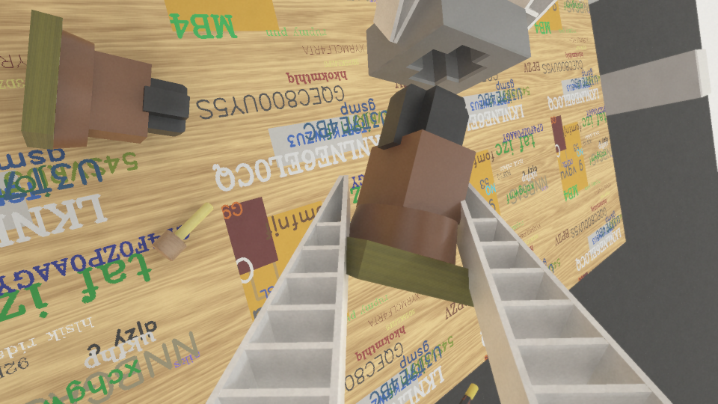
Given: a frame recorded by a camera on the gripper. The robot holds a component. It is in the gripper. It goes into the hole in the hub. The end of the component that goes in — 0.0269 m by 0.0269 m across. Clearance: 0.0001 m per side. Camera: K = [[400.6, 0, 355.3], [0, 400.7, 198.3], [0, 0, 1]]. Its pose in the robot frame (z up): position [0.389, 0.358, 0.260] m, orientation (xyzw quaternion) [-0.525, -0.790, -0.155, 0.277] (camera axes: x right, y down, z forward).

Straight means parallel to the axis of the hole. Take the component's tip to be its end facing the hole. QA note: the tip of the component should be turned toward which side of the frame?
Left
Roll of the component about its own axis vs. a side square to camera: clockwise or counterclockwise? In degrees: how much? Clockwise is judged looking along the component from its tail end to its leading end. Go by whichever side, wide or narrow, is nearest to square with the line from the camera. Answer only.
27.7° clockwise
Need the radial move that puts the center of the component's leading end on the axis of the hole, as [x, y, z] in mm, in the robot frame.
[-3.4, 8.8, 1.2]
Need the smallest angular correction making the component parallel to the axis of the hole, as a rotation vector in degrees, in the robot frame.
[3, -11, 13]
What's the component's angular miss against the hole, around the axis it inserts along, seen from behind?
10.1 degrees counterclockwise
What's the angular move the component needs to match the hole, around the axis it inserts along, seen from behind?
10.1 degrees clockwise
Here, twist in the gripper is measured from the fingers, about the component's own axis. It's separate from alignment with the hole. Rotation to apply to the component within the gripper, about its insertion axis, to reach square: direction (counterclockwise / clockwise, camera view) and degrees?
counterclockwise, 24.8°
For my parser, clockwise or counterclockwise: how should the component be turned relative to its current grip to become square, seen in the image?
counterclockwise
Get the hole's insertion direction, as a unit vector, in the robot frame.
[-0.93, -0.34, -0.11]
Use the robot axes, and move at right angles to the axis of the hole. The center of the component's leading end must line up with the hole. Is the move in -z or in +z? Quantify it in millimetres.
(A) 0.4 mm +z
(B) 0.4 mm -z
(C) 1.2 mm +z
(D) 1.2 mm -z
C
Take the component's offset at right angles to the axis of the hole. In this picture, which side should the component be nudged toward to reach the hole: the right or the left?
It should be nudged toward the right.
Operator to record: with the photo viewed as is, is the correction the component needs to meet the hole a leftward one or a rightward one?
Rightward
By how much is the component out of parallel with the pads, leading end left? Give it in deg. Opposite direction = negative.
-16.1
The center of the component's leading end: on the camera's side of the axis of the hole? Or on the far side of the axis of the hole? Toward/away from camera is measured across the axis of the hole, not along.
Camera's side
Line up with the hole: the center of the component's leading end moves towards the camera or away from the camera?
Away
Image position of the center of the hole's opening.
[447, 67]
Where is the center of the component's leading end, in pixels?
[431, 100]
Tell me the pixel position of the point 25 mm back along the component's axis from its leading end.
[415, 164]
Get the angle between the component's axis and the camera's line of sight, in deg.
66.8
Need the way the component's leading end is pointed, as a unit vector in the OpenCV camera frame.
[0.26, -0.96, 0.13]
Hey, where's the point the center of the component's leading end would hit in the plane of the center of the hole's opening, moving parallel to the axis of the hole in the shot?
[428, 62]
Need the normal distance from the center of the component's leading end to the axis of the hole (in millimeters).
9.5
